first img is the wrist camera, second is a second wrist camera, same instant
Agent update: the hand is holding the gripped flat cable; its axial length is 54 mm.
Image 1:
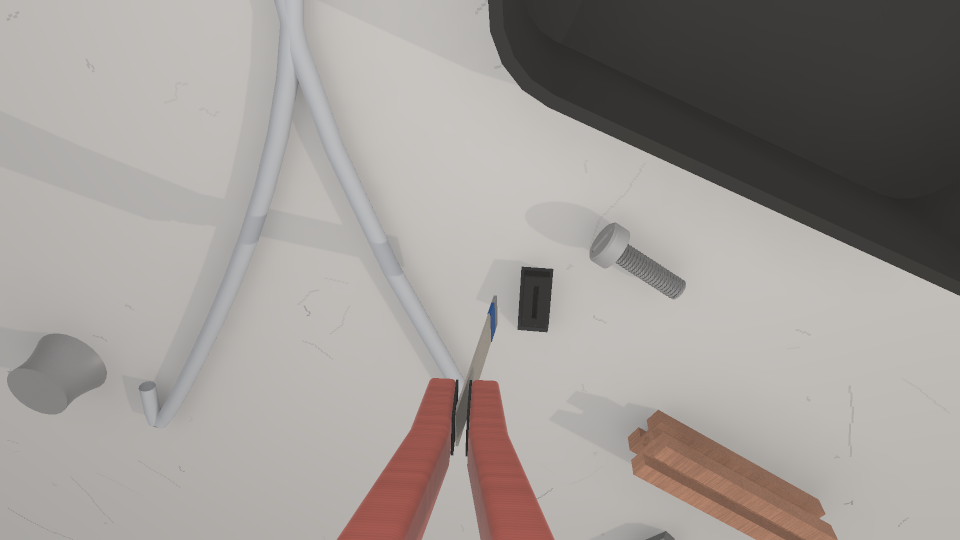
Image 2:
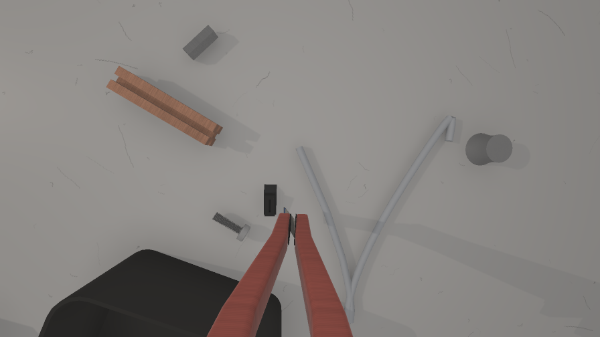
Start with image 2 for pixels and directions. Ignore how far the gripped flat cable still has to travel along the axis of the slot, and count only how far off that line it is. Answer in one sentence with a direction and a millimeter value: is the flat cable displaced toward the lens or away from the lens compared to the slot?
It is displaced 1.2 mm away from the lens.
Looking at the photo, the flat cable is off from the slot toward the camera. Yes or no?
No
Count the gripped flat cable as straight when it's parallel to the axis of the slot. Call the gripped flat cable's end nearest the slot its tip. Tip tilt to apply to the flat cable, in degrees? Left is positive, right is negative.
-6°
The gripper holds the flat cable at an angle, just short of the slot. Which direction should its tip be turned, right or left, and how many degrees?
Right, 6 degrees
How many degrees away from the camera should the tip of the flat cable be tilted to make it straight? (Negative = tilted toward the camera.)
-15°
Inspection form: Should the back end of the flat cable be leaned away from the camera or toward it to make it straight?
The back end should be leaned 15° away from the camera.
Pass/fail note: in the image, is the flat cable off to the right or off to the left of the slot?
Off to the right
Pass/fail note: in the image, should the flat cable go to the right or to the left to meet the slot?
To the left
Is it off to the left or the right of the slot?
right
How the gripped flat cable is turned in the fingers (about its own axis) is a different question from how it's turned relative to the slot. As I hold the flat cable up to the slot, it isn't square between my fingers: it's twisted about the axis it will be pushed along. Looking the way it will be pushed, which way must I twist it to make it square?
Clockwise
